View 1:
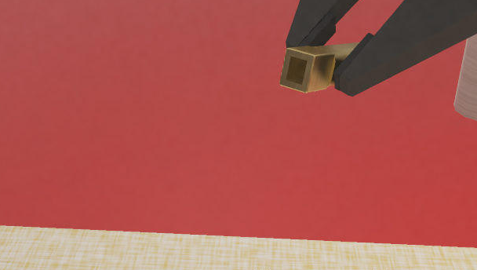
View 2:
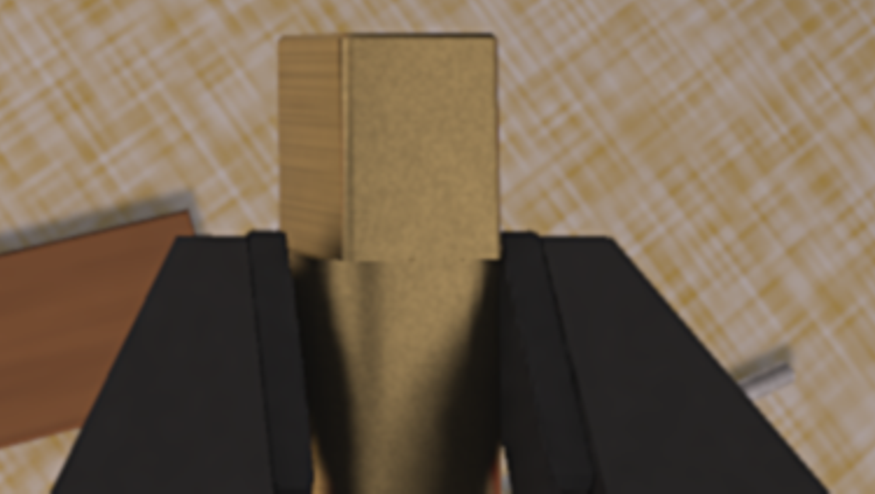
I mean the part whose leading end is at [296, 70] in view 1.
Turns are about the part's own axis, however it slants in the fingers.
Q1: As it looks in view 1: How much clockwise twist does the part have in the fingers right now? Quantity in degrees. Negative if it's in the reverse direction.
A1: -13
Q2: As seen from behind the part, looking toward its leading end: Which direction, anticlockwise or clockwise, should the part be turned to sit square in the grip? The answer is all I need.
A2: anticlockwise
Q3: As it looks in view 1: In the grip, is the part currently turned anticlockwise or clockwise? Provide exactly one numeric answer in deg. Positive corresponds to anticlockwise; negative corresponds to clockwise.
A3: 13
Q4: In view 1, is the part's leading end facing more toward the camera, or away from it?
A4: toward
